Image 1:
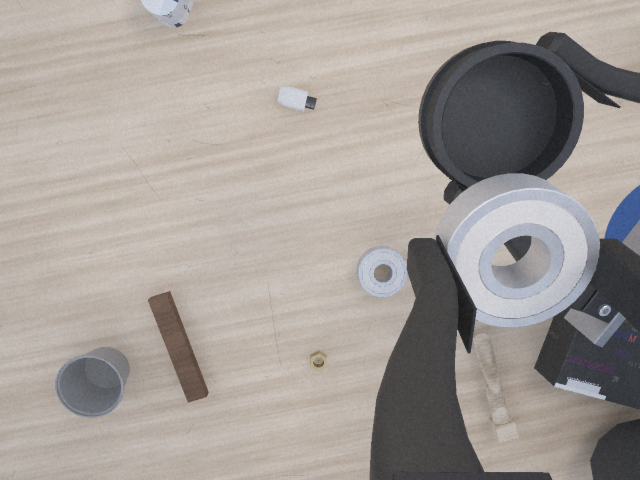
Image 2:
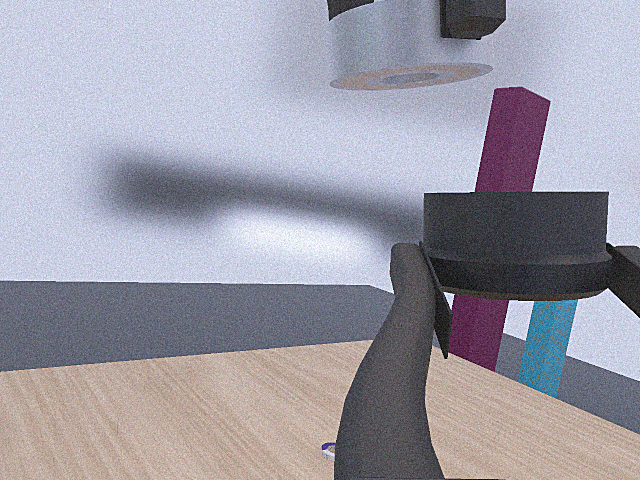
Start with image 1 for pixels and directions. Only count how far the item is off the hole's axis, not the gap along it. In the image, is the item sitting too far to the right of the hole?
No
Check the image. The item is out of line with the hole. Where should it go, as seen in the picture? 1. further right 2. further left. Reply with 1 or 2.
1
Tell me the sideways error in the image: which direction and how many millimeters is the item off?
Left, 5.4 mm
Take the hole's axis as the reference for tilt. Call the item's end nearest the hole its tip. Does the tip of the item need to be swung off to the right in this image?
Yes.
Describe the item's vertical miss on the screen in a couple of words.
Too far down
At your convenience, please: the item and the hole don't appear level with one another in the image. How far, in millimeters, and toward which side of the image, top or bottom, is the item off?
Toward the bottom, 28.8 mm
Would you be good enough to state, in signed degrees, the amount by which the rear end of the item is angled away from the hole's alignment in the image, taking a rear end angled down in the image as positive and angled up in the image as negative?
+5°
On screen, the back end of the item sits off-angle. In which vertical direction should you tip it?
Up
